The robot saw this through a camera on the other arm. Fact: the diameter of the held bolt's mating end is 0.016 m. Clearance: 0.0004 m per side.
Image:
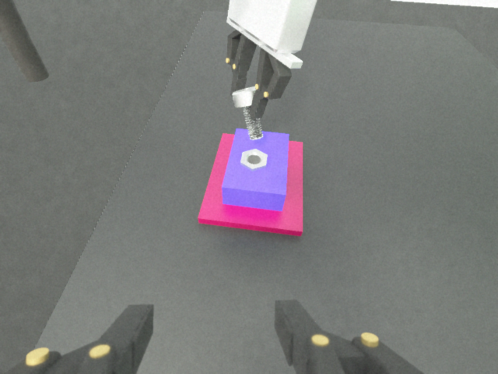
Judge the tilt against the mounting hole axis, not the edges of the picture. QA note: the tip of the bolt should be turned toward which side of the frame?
Left
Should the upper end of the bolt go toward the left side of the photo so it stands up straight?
No
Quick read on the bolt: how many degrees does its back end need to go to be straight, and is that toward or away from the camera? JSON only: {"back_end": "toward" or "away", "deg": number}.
{"back_end": "toward", "deg": 25}
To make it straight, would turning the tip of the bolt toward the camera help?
No
